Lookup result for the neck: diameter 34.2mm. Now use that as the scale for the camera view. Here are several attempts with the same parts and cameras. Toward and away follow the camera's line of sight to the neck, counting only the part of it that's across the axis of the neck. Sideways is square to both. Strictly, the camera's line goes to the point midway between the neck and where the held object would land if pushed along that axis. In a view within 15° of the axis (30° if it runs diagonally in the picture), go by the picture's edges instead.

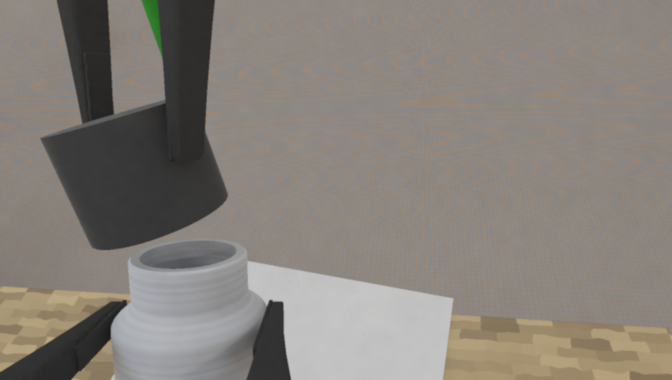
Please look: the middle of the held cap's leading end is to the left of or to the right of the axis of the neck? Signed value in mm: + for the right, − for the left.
-7
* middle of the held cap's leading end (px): (162, 217)
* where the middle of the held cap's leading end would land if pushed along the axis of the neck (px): (165, 259)
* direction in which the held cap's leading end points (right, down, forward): [0.26, 0.92, 0.29]

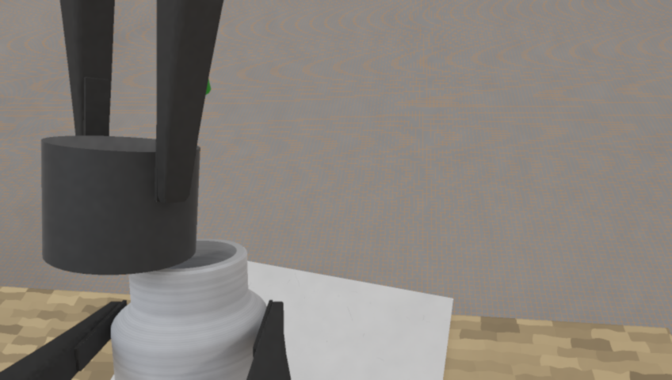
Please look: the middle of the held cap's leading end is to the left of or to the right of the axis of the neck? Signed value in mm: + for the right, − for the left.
-18
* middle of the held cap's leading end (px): (123, 251)
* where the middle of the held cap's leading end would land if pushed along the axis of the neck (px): (124, 263)
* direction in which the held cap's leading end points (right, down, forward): [-0.09, 0.98, 0.16]

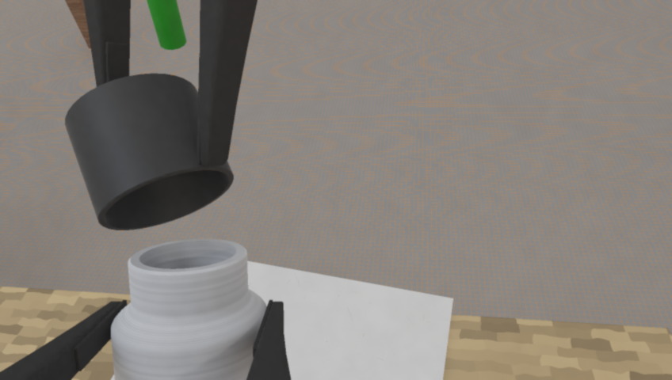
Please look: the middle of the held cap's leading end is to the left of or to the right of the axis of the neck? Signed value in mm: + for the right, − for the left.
-4
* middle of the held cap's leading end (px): (170, 200)
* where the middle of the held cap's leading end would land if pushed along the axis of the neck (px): (173, 256)
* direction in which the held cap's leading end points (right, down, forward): [0.43, 0.88, -0.23]

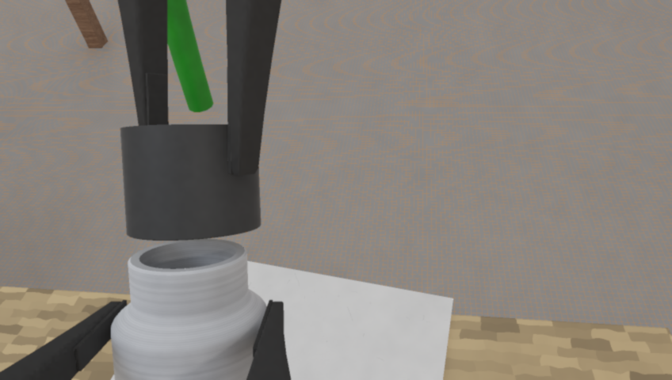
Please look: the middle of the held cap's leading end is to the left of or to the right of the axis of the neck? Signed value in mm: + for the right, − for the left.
2
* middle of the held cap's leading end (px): (196, 228)
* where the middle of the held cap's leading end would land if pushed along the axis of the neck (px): (197, 251)
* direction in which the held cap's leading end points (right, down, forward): [0.02, 1.00, 0.08]

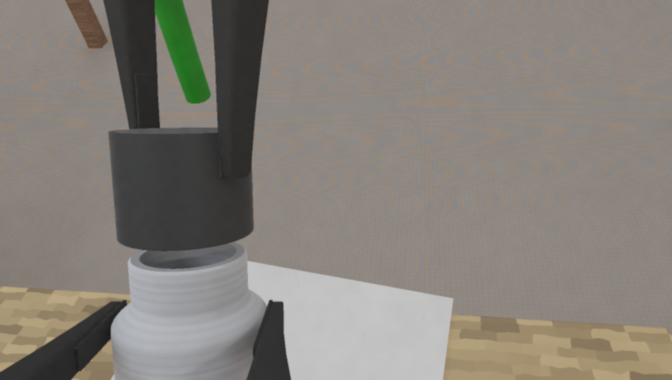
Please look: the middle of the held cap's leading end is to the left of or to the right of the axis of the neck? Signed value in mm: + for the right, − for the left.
0
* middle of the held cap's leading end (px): (188, 232)
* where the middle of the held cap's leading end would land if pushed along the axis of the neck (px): (189, 253)
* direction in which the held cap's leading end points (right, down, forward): [0.00, 0.99, 0.16]

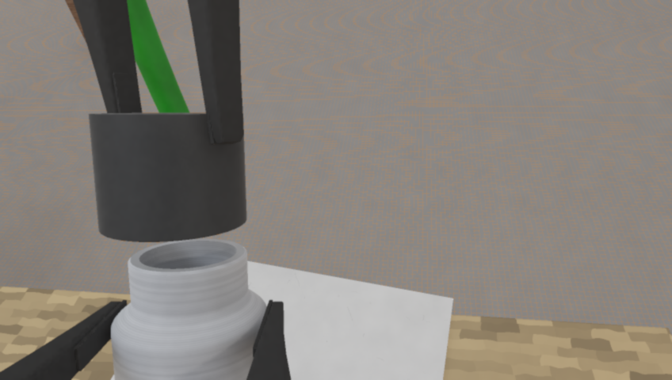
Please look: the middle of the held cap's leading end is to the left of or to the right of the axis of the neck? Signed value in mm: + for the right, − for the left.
-3
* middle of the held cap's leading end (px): (176, 223)
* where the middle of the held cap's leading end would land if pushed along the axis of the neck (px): (178, 262)
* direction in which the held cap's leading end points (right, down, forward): [0.00, 0.99, 0.16]

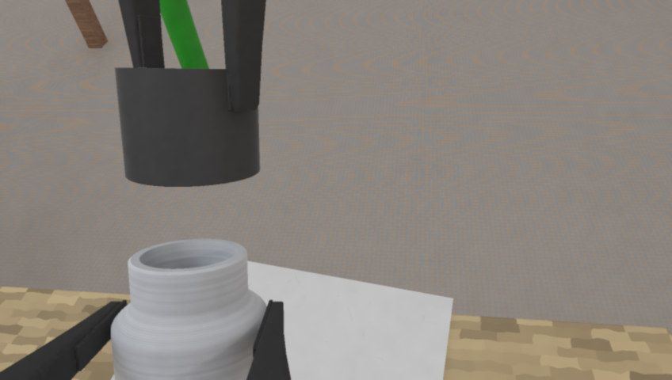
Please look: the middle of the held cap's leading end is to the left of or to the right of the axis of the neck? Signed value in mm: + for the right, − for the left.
3
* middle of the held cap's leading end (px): (195, 171)
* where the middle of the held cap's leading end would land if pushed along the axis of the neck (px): (199, 249)
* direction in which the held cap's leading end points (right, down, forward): [-0.01, 0.97, 0.24]

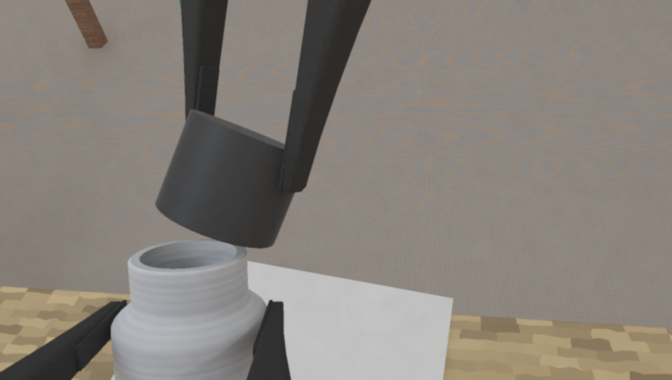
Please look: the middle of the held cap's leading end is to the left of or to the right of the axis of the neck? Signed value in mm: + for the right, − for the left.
9
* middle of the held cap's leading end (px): (216, 222)
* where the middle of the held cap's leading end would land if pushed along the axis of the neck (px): (217, 245)
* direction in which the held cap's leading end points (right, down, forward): [-0.38, 0.92, 0.08]
